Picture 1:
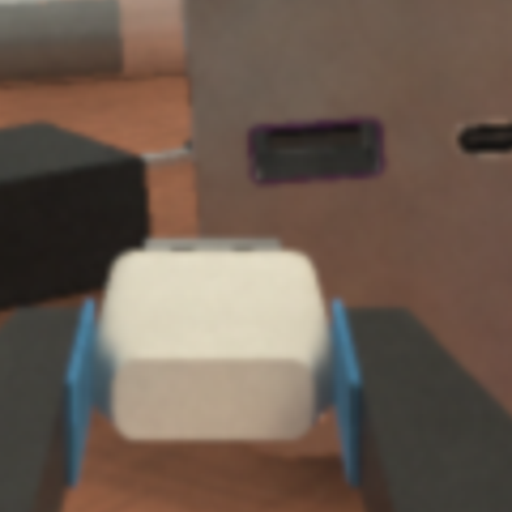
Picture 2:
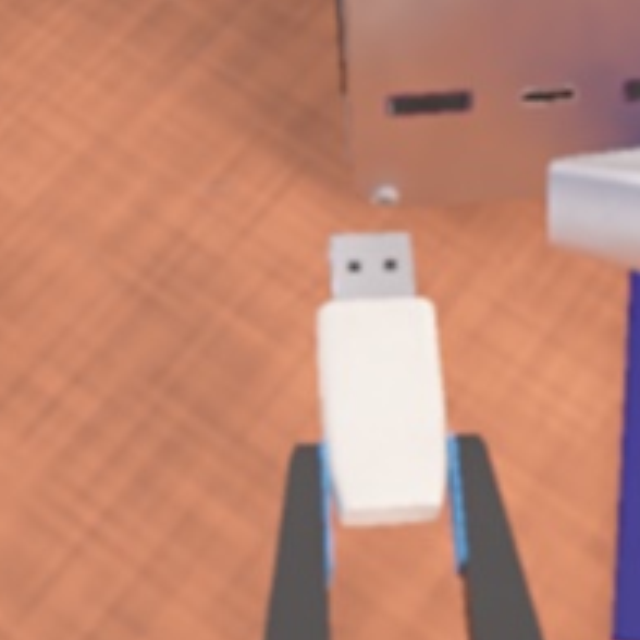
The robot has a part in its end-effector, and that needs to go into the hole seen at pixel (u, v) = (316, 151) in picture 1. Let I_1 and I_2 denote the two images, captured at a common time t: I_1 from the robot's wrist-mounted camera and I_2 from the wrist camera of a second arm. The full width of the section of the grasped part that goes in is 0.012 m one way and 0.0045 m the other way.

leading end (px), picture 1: (212, 262)
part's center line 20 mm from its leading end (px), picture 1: (213, 315)
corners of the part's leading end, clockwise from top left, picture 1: (146, 237), (279, 237), (279, 286), (146, 286)
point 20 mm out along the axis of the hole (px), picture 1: (329, 196)
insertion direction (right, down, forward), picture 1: [0.00, -0.12, 0.99]
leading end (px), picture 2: (368, 241)
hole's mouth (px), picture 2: (429, 103)
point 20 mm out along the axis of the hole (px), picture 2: (441, 216)
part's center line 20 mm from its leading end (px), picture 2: (378, 361)
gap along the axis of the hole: 0.0204 m
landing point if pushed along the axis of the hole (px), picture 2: (360, 126)
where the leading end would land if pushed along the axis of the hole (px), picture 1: (212, 208)

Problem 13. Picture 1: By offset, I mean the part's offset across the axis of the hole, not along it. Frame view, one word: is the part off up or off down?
down

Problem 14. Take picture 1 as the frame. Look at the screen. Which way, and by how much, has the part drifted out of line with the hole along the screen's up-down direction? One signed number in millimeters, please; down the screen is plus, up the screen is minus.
+5.9 mm

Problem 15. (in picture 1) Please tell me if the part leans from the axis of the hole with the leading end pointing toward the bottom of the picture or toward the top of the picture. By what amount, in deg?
3° down

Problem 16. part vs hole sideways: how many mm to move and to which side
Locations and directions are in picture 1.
10.5 mm, right

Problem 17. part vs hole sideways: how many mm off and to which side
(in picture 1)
10.5 mm, left

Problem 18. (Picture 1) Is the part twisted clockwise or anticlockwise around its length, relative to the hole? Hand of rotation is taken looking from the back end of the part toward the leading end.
clockwise
